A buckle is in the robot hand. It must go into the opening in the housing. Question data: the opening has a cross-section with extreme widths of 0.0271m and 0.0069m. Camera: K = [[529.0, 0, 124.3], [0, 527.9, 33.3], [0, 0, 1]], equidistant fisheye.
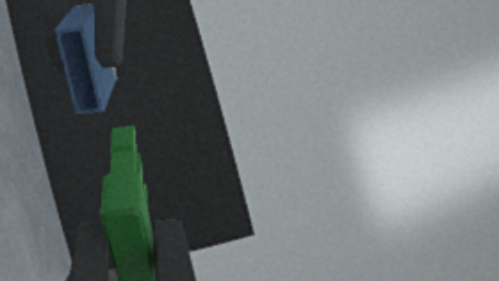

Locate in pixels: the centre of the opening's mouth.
(79, 72)
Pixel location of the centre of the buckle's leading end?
(129, 160)
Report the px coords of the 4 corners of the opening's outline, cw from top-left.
(59, 33), (80, 30), (98, 108), (78, 110)
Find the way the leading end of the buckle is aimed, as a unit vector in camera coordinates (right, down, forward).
[0.00, -0.38, 0.93]
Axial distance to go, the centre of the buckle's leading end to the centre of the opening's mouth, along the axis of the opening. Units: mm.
19 mm
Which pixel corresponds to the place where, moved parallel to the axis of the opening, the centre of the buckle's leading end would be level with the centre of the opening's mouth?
(137, 128)
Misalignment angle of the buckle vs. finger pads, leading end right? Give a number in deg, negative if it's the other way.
0
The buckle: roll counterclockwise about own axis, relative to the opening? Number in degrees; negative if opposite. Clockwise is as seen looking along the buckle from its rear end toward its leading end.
-1
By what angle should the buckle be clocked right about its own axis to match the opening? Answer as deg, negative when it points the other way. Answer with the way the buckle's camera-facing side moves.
-1
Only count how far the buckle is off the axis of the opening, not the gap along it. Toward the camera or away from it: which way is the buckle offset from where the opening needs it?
Away
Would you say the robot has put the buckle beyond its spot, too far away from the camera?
Yes
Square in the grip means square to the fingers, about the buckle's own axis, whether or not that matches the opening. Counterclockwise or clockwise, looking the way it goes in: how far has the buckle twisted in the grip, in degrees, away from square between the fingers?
counterclockwise, 9 degrees
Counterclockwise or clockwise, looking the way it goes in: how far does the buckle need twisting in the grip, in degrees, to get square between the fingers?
clockwise, 9 degrees
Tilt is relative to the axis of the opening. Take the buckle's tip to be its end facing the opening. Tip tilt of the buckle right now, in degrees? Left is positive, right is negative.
+9°
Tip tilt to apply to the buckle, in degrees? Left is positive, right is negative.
-9°
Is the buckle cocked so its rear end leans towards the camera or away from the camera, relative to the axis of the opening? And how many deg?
0°
